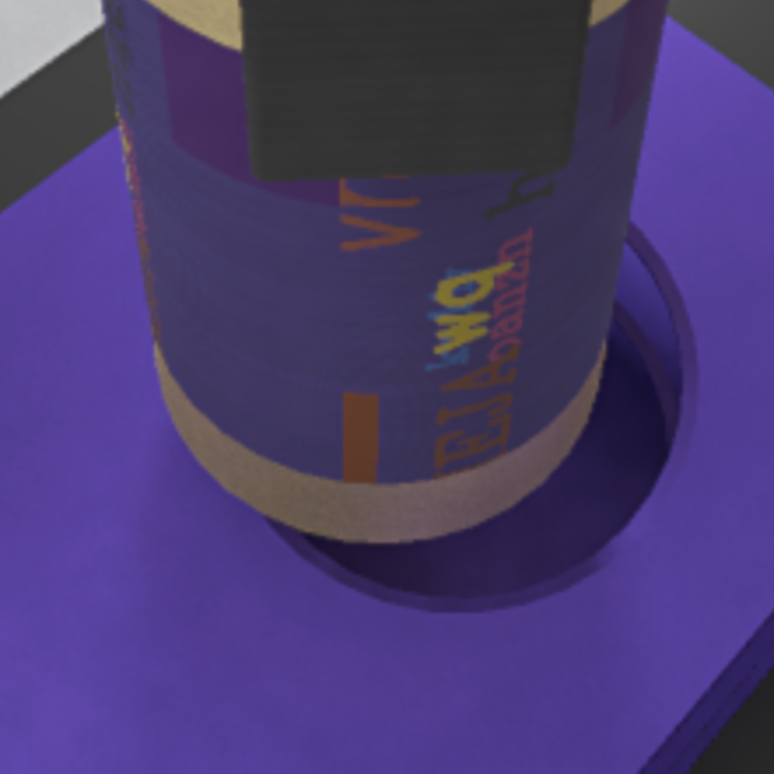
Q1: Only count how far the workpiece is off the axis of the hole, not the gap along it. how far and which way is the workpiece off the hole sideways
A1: 9.7 mm left
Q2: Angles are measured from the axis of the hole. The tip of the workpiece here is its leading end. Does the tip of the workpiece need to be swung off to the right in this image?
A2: Yes.
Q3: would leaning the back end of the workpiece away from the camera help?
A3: no
